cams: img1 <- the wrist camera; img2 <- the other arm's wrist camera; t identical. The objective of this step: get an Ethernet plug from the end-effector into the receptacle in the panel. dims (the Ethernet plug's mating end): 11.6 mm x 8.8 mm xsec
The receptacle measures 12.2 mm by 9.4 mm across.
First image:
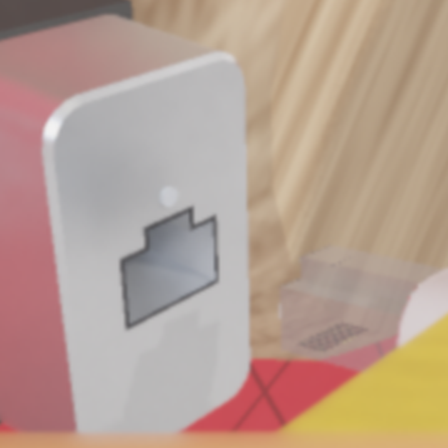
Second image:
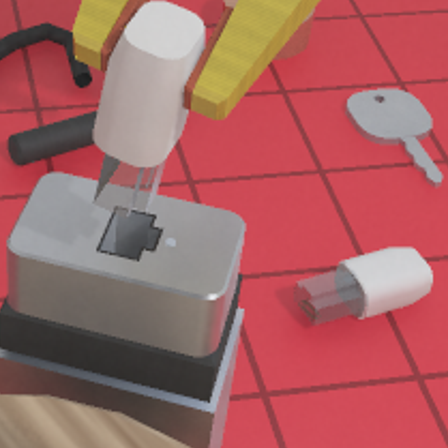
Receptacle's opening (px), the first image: (172, 271)
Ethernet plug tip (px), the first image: (314, 301)
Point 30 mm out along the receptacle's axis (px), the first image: (406, 379)
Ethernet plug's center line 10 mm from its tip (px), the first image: (397, 322)
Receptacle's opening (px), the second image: (126, 233)
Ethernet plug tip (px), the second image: (122, 192)
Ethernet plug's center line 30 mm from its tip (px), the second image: (154, 67)
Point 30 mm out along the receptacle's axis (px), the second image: (136, 108)
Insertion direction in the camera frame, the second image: [-0.04, 0.77, 0.64]
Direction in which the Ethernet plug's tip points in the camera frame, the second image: [-0.16, 0.69, 0.70]
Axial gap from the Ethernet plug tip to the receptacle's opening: 15 mm
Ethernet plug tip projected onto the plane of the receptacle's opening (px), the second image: (118, 251)
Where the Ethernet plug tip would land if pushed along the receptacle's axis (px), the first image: (208, 254)

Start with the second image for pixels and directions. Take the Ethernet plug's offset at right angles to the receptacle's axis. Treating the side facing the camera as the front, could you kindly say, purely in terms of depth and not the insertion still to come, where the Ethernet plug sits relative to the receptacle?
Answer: In front of it

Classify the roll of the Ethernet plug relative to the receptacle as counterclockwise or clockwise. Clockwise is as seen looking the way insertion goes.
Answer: Clockwise

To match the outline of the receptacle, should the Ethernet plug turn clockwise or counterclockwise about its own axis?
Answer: Counterclockwise

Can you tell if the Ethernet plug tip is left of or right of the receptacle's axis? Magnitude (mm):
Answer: Left, 1 mm

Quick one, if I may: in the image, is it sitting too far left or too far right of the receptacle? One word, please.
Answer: left

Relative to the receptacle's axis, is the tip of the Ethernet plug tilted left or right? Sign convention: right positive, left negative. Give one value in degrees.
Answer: -7

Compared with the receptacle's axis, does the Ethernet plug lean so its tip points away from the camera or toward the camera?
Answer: Away

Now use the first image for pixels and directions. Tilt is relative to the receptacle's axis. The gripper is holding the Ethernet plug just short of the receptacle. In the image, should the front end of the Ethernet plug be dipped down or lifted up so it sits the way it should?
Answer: up

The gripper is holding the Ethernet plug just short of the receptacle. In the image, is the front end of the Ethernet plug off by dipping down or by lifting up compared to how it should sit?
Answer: down
